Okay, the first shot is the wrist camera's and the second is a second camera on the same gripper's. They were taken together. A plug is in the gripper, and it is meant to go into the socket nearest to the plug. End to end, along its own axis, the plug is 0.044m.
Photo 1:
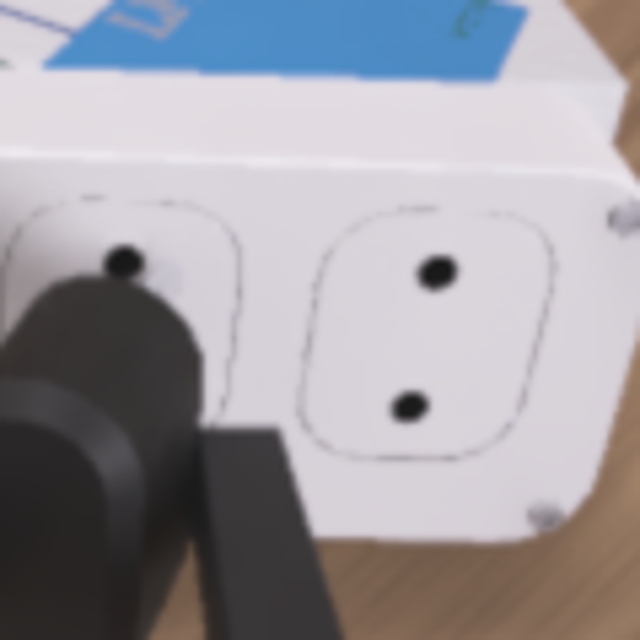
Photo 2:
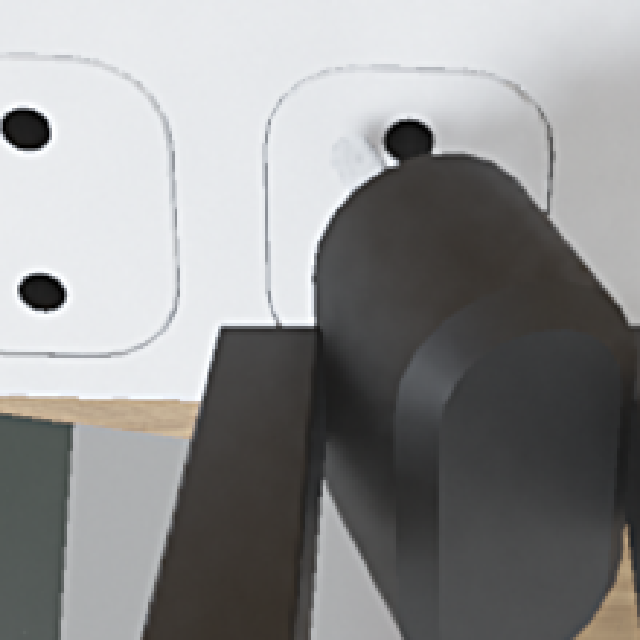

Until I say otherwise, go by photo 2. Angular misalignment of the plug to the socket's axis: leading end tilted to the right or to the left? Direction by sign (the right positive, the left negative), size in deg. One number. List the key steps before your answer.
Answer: Leading end at [351, 235]
30 mm back along its center line: [462, 408]
If it were straight, that would be at [338, 422]
The difference has a component of 123.5 px to the right
At about 11.63 px/mm, that's 123.5 / 11.63 = 10.6 mm
Its tail end leans asin(10.6 / 30) = 21° that way, so its leading end points to the left
Answer: -21

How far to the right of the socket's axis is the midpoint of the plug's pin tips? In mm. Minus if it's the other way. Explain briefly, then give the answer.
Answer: Leading end at [351, 235], socket at [406, 224]
Gap along the axis ≈ 2.4 mm
Pushed straight in, it lands at [352, 222]
Its miss has a component of 53.7 px to the left
Scale that way ≈ 10.03 px/mm
Offset = 53.7 / 10.03 = 5.4 mm
Answer: -5.4

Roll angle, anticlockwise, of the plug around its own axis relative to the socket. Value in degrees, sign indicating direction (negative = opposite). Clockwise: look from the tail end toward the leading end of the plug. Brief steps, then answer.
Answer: Across its leading end, its midline runs from [331, 239] to [371, 231]
Matched to the socket, that would run from [331, 238] to [371, 231]
So it's rolled about 2° anticlockwise
Answer: 2

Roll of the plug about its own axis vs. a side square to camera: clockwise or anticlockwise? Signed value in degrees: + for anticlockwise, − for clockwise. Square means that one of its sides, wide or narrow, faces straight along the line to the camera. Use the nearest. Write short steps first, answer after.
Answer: Across its leading end, its midline runs from [331, 239] to [371, 231]
Square to the camera, that would run from [334, 246] to [369, 223]
So it's rolled about 26° clockwise
Answer: -26
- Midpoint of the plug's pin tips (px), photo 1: [164, 345]
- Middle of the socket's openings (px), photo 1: [118, 332]
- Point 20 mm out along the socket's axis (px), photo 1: [126, 428]
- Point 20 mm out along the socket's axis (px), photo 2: [403, 340]
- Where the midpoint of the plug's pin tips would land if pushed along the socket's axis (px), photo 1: [162, 334]
